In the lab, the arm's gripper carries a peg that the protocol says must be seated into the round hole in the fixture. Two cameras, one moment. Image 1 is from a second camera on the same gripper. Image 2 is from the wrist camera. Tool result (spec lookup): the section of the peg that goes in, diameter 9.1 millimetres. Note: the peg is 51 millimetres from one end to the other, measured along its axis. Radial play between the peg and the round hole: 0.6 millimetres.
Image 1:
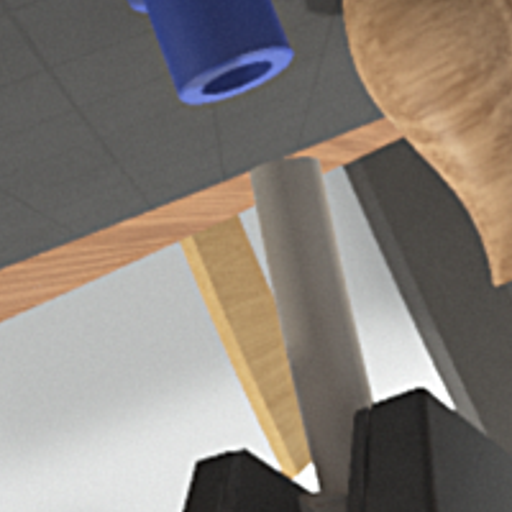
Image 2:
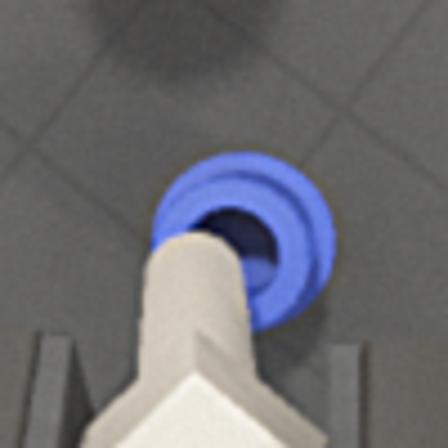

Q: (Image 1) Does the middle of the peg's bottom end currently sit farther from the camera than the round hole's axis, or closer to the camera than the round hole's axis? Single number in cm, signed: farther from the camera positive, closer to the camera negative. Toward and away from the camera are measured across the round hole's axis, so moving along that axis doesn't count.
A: -0.20
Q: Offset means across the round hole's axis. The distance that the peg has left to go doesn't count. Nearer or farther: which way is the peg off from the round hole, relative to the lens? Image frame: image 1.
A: Nearer
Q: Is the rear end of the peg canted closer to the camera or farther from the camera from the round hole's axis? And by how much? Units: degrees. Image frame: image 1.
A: closer, 5°
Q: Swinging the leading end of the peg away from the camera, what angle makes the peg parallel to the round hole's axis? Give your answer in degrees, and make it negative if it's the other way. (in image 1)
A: -5
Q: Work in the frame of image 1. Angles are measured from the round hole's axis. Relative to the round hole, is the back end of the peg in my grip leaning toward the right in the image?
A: No
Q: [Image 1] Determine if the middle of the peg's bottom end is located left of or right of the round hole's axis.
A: right
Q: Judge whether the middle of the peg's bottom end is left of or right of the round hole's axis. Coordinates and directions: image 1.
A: right
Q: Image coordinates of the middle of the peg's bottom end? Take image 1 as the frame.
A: (284, 167)
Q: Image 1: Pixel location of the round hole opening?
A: (237, 78)
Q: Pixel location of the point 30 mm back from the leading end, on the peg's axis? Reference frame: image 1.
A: (335, 401)
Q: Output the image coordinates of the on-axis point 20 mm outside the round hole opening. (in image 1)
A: (296, 218)
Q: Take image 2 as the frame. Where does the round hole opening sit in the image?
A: (230, 255)
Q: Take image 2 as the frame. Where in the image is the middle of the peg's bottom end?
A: (194, 279)
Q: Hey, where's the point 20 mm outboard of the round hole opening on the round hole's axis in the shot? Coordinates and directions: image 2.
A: (208, 276)
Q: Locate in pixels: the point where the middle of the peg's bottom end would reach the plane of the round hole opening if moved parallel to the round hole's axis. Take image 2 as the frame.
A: (209, 264)
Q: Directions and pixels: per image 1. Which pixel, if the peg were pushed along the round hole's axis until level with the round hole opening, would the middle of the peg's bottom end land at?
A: (244, 71)
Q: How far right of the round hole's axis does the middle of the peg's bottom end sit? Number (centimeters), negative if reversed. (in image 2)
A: -0.21
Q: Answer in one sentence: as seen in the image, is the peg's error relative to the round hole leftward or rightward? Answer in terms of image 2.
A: Its error is leftward.
